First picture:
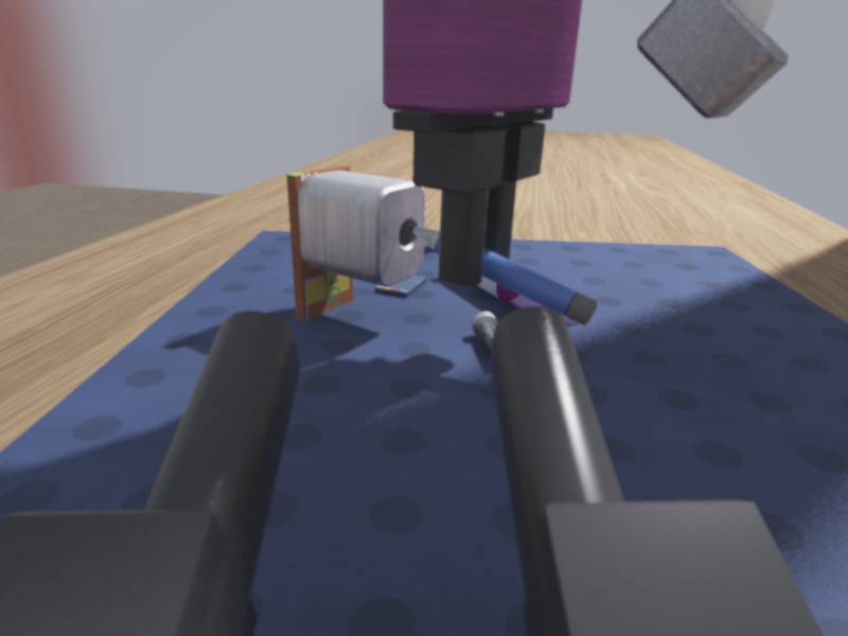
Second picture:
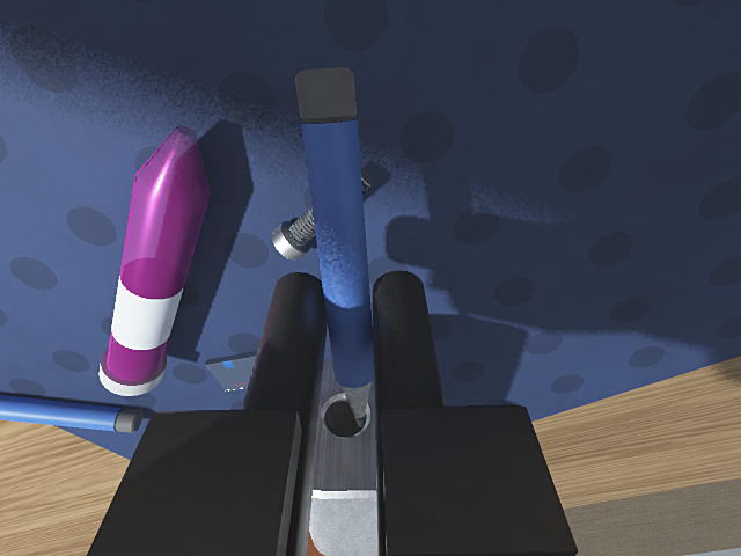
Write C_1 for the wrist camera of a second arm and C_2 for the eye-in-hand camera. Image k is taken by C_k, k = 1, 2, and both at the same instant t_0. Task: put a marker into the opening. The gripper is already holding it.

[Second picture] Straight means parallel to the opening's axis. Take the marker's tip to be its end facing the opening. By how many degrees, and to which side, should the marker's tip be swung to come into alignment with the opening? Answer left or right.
2 degrees, left

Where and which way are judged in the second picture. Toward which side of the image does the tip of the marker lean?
Right

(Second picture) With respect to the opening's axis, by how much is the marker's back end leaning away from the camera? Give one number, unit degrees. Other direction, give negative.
+14

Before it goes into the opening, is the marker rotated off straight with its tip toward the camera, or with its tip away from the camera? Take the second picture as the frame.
It's rotated with its tip toward the camera.

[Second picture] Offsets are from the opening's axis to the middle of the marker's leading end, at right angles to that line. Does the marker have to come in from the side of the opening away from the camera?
No

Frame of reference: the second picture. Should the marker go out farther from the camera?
Yes

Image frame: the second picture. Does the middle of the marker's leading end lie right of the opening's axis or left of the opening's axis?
Right

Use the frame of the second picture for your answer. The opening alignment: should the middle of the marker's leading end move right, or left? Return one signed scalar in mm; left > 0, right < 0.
+4
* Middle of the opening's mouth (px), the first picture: (408,233)
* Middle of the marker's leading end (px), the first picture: (406,225)
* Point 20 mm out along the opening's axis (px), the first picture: (444,241)
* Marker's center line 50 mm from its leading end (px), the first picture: (502,271)
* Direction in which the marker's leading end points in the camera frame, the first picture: [-0.82, -0.44, 0.37]
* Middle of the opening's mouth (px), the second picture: (345,414)
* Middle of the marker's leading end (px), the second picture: (360,426)
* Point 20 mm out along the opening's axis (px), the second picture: (341,373)
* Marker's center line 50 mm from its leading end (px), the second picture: (344,266)
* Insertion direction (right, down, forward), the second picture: [0.01, 0.77, 0.63]
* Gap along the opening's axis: 2 mm
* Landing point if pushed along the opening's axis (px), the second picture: (360,430)
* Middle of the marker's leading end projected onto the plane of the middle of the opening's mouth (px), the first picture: (402,224)
